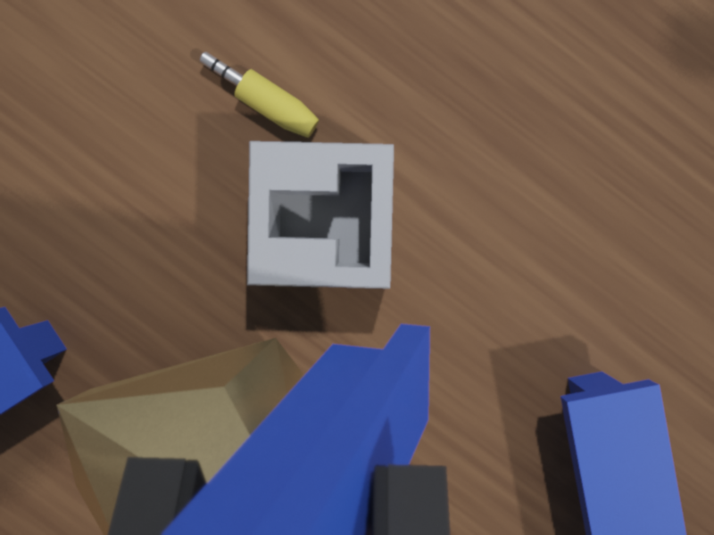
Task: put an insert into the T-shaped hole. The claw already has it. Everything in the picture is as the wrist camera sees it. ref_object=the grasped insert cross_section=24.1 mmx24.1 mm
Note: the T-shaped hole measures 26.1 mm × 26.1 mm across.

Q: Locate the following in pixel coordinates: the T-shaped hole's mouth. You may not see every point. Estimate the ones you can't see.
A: (320, 215)
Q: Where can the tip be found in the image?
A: (380, 368)
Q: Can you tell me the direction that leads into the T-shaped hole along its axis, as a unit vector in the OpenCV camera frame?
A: [0.02, -0.05, 1.00]
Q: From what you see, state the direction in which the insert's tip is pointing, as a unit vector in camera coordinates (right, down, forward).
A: [0.29, -0.26, 0.92]
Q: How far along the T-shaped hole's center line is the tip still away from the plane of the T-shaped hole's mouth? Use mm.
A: Can't tell exactly when looking along the axis: probably 0 to 18 mm. A look from the side would settle it.
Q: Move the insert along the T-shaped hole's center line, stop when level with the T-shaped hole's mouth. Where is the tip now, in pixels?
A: (379, 361)
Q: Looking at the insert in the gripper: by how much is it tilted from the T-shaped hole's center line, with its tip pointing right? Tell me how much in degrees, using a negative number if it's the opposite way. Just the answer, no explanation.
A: +16
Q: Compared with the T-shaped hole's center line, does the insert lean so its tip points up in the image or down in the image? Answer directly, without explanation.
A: Up
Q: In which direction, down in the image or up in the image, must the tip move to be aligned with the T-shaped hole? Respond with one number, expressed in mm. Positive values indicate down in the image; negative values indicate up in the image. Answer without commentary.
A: -37.3
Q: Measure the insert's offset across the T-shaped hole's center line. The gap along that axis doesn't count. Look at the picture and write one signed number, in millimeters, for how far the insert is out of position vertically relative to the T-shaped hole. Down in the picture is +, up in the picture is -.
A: +37.3 mm
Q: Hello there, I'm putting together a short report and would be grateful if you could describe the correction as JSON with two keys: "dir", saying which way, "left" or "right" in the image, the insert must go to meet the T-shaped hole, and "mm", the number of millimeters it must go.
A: {"dir": "left", "mm": 15.1}
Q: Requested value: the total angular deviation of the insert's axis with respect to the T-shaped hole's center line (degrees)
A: 21
